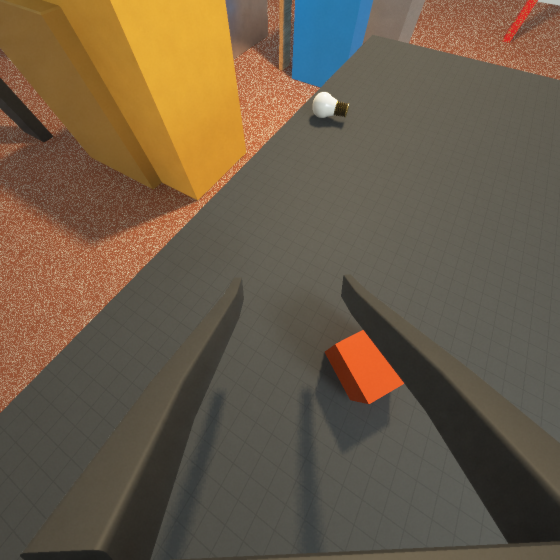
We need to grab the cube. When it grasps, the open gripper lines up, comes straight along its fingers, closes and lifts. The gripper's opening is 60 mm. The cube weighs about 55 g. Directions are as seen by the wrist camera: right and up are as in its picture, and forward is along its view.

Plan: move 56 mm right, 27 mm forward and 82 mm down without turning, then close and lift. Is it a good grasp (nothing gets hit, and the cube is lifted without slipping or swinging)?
No.

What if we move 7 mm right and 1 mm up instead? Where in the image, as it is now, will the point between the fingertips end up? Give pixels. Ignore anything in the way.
(303, 285)

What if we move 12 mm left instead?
(273, 287)

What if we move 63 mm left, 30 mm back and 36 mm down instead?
(163, 365)
